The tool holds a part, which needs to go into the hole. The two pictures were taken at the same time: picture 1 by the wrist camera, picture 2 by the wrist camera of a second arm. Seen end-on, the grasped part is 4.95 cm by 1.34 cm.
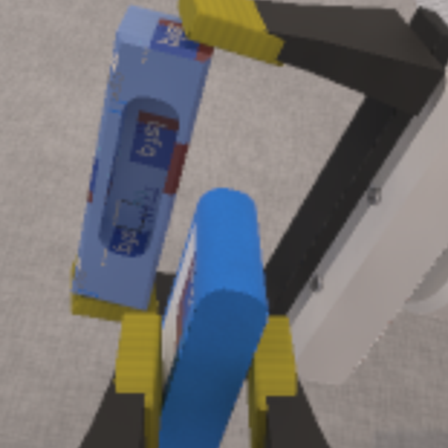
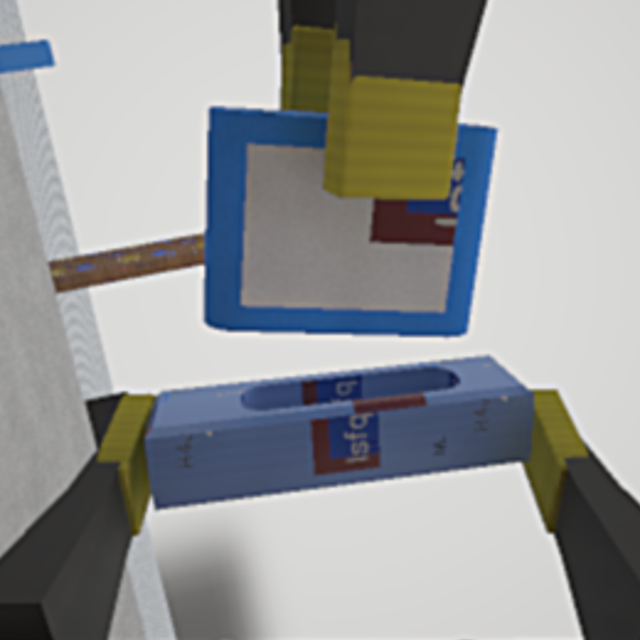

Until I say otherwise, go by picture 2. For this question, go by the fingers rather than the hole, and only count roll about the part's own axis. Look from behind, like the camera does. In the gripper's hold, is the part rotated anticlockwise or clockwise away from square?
It's rotated clockwise by 14 degrees.

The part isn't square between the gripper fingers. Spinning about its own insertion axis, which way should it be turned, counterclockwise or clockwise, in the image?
counterclockwise

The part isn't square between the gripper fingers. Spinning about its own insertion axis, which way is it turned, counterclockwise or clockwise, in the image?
clockwise

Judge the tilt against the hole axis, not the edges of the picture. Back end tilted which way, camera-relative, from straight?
Toward the camera.

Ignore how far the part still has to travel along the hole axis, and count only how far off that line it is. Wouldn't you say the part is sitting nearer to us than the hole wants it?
Yes

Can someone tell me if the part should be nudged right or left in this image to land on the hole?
It should be nudged right.

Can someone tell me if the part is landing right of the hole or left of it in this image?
It's landing left of it.

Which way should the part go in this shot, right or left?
It should go right.

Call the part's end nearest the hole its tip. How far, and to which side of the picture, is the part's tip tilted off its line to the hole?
8° to the left

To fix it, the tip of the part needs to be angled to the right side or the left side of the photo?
It needs to be angled to the right side.
